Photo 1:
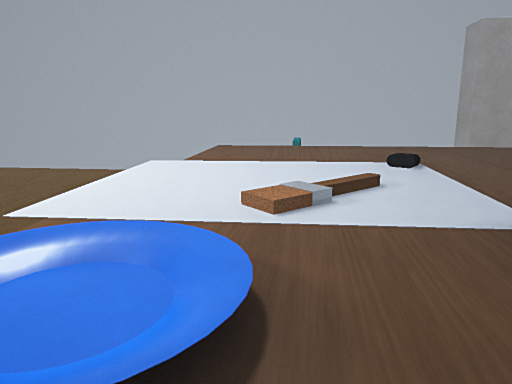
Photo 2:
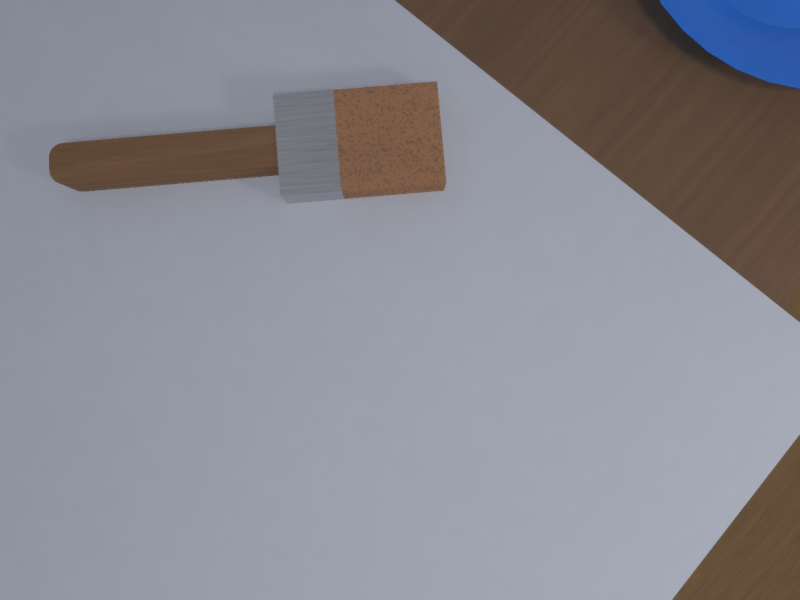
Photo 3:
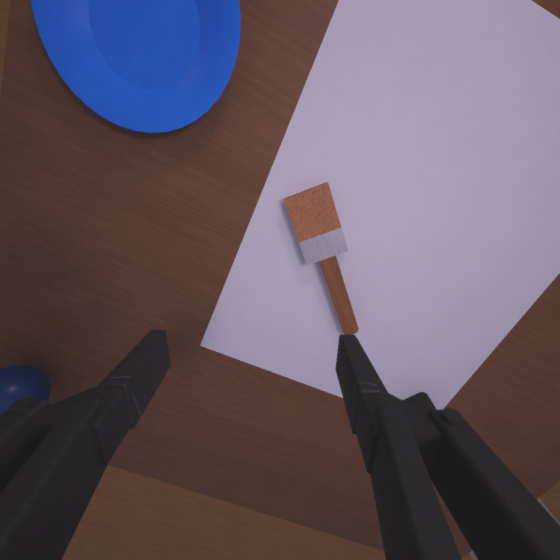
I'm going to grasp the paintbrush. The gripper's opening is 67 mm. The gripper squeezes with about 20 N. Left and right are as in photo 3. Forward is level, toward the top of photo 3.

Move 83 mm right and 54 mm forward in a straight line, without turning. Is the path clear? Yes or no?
Yes
